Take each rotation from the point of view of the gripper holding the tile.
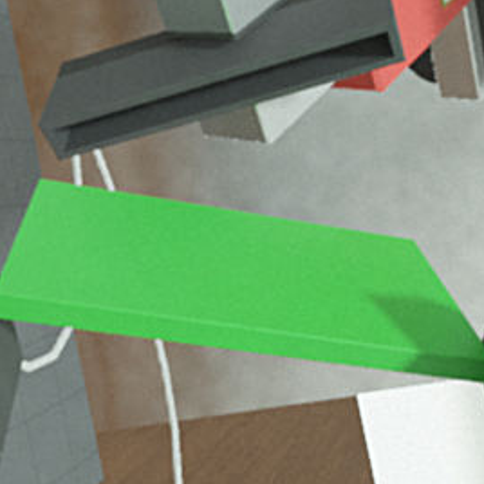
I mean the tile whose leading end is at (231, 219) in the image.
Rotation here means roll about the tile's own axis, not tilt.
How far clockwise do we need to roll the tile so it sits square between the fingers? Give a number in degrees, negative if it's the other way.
-12

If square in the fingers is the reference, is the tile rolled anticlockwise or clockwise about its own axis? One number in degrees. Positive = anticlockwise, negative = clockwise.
-12
